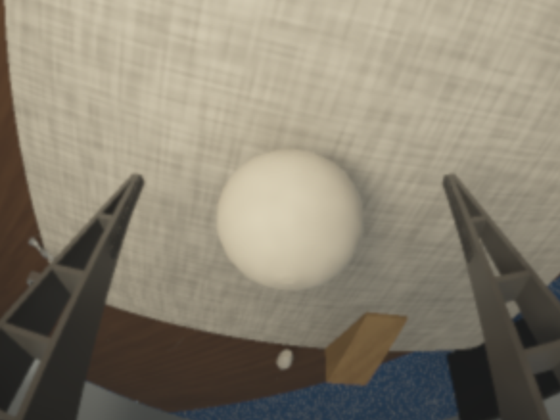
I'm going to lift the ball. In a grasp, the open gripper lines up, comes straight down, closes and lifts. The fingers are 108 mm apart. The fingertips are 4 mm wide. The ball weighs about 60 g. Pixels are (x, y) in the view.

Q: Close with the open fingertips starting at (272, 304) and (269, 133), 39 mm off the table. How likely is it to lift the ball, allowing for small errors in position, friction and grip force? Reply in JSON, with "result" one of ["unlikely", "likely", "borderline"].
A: {"result": "borderline"}
